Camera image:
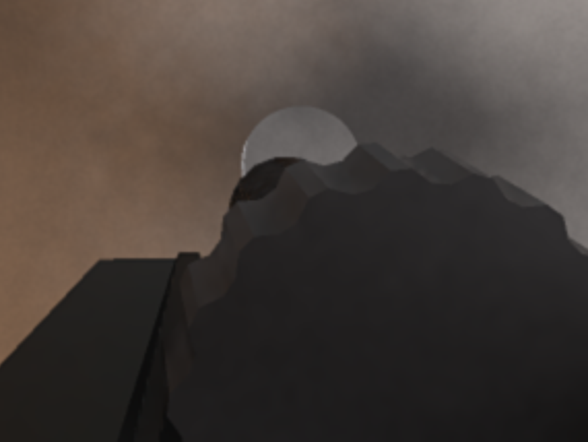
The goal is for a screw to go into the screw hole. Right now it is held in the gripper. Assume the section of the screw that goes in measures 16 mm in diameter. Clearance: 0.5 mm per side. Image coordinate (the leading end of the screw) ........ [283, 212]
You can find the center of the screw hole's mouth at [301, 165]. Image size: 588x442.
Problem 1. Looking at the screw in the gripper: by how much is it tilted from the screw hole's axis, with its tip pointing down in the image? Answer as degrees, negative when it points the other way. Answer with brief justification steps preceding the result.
Tip at [283, 212]
50 mm back along its center line: [347, 309]
If it were straight, that would be at [243, 339]
The difference has a component of 25.6 px up in the image
At about 9.81 px/mm, that's 25.6 / 9.81 = 2.6 mm
Its rear end leans asin(2.6 / 50) = 3° that way, so its tip points down in the image
Answer: 3

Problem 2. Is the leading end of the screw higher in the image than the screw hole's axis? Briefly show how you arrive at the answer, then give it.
Tip at [283, 212], screw hole at [301, 165]
Gap along the axis ≈ 7.6 mm
Pushed straight in, it lands at [288, 198]
Its miss has a component of 33.4 px down in the image
Scale that way ≈ 6.92 px/mm
Offset = 33.4 / 6.92 = 4.8 mm
Answer: no

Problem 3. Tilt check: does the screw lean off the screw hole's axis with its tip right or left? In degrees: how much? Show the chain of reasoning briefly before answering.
Tip at [283, 212]
50 mm back along its center line: [347, 309]
If it were straight, that would be at [243, 339]
The difference has a component of 103.4 px right
At about 10.0 px/mm, that's 103.4 / 10.0 = 10.3 mm
Its rear end leans asin(10.3 / 50) = 12° that way, so its tip points left
Answer: 12° left
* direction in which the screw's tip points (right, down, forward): [-0.22, -0.01, 0.98]
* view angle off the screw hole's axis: 13°
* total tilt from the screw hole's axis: 12°
